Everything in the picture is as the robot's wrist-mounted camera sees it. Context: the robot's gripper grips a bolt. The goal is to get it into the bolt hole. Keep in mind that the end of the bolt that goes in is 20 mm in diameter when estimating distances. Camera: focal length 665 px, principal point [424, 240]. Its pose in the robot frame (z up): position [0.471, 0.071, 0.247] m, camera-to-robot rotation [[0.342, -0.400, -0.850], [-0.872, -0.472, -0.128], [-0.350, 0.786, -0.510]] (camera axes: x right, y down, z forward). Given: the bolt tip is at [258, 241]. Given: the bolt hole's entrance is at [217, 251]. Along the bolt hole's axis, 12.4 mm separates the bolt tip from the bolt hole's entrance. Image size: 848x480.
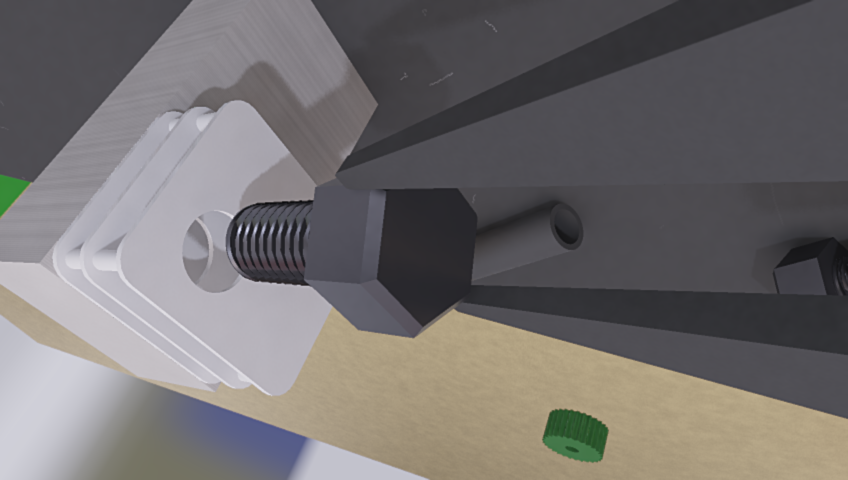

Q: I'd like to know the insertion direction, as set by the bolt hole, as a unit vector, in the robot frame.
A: [-0.76, 0.65, 0.00]
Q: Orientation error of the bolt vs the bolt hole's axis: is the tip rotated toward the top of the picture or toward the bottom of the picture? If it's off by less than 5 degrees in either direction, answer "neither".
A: neither
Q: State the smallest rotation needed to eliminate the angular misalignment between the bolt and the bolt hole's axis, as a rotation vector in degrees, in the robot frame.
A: [3, 4, -6]
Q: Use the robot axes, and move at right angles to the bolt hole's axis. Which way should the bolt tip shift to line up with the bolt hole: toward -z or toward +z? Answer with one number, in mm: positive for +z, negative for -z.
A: 3.6
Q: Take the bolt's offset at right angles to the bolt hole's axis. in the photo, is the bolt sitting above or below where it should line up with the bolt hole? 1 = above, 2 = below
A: 1
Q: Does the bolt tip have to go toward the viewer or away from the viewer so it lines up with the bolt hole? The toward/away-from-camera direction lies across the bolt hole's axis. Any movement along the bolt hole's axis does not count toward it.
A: Toward
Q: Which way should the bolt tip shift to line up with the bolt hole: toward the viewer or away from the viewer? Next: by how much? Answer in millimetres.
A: 2.5 mm toward
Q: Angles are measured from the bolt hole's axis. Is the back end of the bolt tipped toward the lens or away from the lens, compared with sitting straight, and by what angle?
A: Toward the lens, 8°
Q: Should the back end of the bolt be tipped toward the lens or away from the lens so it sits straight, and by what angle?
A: Away from the lens, 8°
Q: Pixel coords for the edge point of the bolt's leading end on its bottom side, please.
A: [257, 278]
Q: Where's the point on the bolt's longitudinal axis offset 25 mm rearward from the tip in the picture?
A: [322, 243]
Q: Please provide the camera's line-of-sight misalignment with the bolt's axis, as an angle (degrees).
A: 34
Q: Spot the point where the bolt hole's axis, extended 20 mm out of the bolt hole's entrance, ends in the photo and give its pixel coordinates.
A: [272, 252]
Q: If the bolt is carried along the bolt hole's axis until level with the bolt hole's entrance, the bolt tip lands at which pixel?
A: [225, 241]
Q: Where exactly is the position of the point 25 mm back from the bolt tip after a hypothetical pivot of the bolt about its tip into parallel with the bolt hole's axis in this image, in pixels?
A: [333, 242]
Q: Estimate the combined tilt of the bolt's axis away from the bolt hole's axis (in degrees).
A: 8
